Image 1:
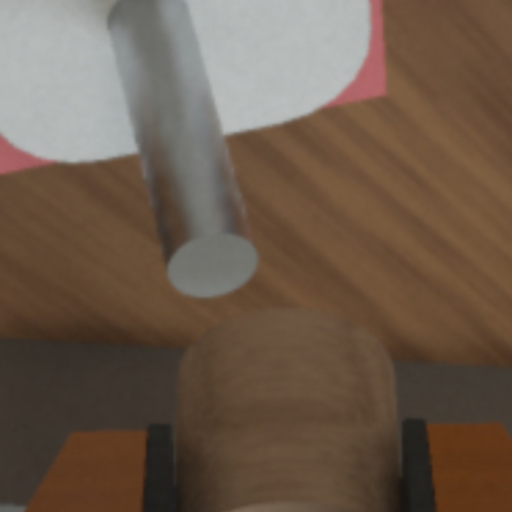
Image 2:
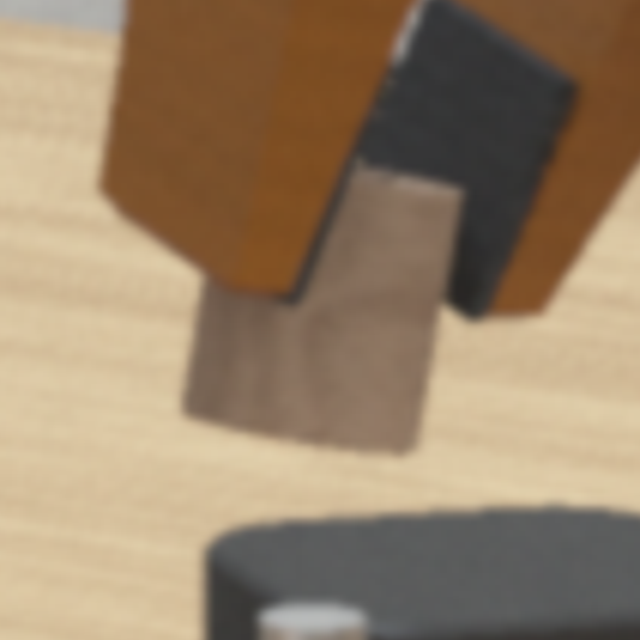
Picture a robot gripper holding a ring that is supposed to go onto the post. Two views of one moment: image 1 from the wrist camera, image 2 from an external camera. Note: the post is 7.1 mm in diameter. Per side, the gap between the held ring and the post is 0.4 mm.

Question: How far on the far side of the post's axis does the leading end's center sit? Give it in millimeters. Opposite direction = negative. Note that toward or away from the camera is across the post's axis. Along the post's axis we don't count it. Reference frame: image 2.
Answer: -3
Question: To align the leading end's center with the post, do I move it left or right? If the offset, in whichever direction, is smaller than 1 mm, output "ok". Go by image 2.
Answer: Right
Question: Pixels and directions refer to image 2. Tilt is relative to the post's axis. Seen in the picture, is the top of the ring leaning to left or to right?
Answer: right
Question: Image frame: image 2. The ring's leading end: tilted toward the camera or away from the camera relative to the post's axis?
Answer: Toward
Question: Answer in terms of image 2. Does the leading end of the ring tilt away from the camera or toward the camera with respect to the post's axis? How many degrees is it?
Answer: 7° toward
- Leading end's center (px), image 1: [286, 377]
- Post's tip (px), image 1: [212, 265]
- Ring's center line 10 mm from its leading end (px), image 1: [288, 485]
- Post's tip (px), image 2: [313, 617]
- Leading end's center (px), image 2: [297, 433]
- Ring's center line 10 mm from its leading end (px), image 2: [323, 283]
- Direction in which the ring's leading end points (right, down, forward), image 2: [-0.17, 0.99, 0.02]
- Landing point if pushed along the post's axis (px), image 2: [294, 628]
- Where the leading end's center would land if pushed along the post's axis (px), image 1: [250, 248]
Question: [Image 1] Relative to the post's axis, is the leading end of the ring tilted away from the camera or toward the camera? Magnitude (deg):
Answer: 3° away
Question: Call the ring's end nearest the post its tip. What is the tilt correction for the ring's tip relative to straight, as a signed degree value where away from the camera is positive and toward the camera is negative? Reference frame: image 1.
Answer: -3°
